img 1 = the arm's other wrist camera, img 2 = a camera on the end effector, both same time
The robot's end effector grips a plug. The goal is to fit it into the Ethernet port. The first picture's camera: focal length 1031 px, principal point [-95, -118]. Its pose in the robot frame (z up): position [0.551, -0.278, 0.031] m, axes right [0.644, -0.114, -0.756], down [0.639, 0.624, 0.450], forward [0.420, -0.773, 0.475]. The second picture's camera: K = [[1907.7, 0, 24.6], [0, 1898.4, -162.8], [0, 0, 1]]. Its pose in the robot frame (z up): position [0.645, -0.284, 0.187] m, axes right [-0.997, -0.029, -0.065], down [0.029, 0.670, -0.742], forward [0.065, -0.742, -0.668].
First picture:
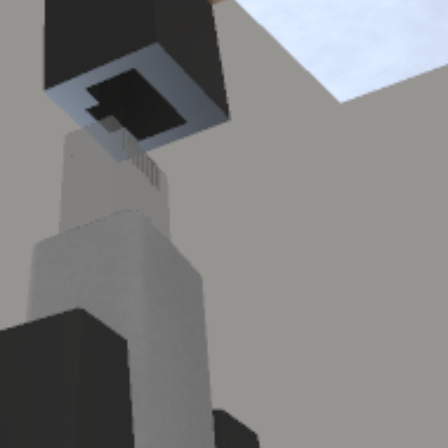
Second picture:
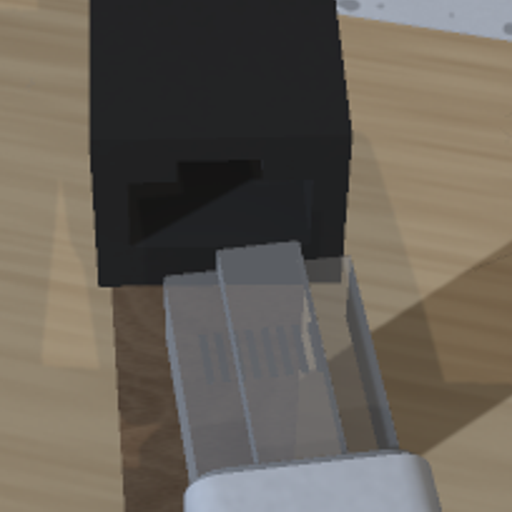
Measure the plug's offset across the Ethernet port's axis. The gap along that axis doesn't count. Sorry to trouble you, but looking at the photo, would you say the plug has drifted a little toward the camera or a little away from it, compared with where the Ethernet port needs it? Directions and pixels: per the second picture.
toward
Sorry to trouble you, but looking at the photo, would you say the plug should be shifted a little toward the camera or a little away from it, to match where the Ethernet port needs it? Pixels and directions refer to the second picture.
away
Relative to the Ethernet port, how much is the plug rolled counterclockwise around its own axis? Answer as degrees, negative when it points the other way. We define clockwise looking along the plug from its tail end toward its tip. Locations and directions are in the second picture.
0
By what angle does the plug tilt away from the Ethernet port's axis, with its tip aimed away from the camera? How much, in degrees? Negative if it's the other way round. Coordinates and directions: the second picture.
-1
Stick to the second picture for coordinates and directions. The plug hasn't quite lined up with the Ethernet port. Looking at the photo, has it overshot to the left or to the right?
It has overshot to the right.
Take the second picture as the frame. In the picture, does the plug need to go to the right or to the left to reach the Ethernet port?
It needs to go to the left.
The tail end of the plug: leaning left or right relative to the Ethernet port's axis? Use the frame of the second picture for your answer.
Right
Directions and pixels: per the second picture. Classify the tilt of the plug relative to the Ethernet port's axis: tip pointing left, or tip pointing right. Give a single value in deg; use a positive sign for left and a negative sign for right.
7
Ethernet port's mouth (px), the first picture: [136, 105]
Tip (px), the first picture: [116, 154]
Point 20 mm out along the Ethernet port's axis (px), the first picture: [147, 251]
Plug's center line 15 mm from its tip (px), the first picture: [115, 261]
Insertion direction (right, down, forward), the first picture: [0.11, -0.62, 0.77]
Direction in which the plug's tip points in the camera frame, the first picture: [0.17, -0.54, 0.83]
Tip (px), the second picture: [255, 293]
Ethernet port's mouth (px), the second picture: [219, 214]
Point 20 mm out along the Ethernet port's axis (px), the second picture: [235, 490]
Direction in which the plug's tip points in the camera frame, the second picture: [-0.09, -0.68, 0.73]
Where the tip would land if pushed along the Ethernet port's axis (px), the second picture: [248, 194]
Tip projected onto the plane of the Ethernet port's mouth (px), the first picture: [113, 103]
